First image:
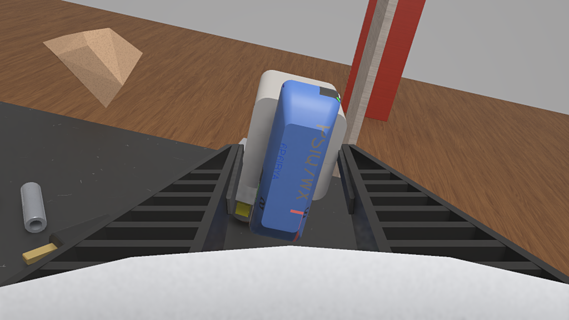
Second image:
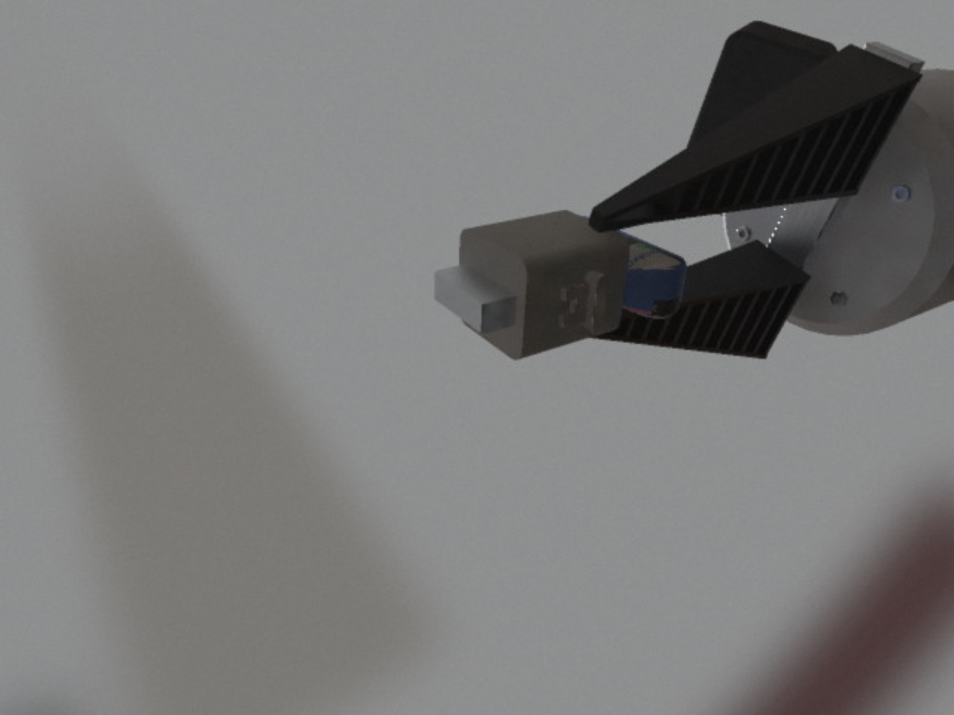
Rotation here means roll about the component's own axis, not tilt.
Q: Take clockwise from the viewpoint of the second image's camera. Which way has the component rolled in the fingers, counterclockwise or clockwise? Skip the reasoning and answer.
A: Counterclockwise

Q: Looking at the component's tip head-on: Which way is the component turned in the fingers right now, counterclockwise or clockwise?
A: Counterclockwise

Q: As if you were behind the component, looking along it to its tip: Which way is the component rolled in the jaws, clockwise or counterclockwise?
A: Clockwise

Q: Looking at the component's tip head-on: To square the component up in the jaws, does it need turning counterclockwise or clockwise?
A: Clockwise
